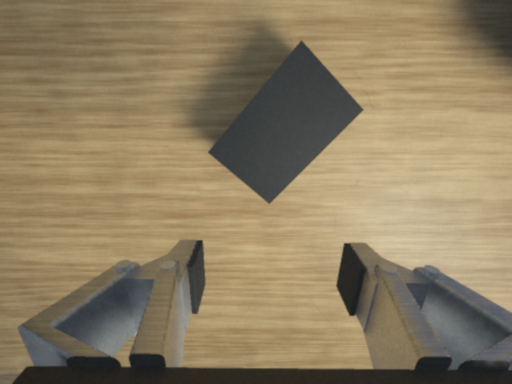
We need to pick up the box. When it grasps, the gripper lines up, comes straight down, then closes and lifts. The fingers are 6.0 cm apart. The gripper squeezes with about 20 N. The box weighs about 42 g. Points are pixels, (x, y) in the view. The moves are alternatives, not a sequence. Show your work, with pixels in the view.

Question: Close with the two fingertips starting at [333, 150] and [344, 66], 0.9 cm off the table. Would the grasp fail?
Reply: Way in: clear.
The fingers overlap it by 2.1 cm from their tips.
They meet a corner or a slope.
That's too steep for friction to hold.
Answer: Yes

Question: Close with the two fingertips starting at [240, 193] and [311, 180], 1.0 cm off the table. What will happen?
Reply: Way in: clear.
The fingers overlap it by 2.0 cm from their tips.
They meet a corner or a slope.
That's too steep for friction to hold.
Answer: It slips out as the fingers close.
